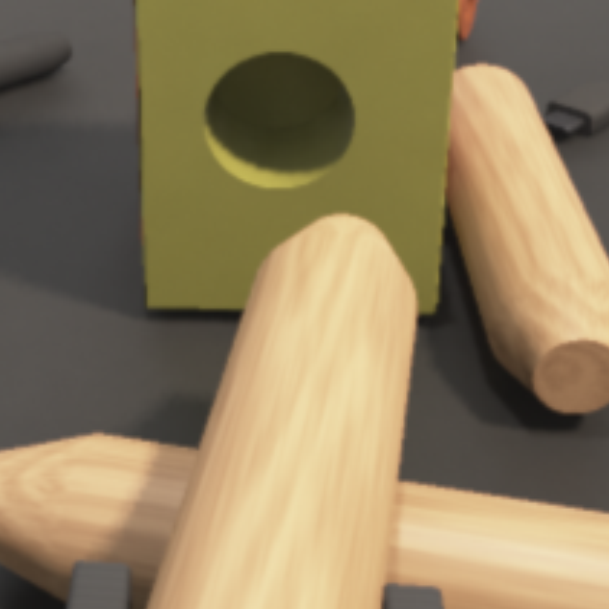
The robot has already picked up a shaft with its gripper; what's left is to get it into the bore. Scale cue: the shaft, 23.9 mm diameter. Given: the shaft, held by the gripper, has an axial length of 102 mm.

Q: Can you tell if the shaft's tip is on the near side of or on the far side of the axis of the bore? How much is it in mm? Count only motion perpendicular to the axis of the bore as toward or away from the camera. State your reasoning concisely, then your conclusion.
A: Tip at (343, 256), bore at (278, 121)
Gap along the axis ≈ 35.0 mm
Pushed straight in, it lands at (332, 156)
Its miss has a component of 38.6 px to the far side
Scale that way ≈ 5.09 px/mm
Offset = 38.6 / 5.09 = 7.6 mm
Answer: Far side, 7.6 mm
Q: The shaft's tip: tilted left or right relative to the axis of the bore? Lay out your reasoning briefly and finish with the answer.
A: Tip at (343, 256)
50 mm back along its center line: (300, 449)
If it were straight, that would be at (366, 462)
The difference has a component of 64.5 px left
At about 8.17 px/mm, that's 64.5 / 8.17 = 7.9 mm
Its tail end leans asin(7.9 / 50) = 9° that way, so its tip points right
Answer: Right
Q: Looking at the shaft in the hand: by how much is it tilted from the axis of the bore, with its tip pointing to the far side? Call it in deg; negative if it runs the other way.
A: 2
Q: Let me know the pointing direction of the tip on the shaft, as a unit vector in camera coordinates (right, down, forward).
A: [0.26, -0.41, 0.88]
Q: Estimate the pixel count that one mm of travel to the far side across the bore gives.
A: 5.1
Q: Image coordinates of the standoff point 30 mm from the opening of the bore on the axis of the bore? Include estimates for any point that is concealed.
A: (281, 202)
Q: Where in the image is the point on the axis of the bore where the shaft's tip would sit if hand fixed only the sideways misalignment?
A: (282, 217)
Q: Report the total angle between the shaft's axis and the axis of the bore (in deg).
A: 9°
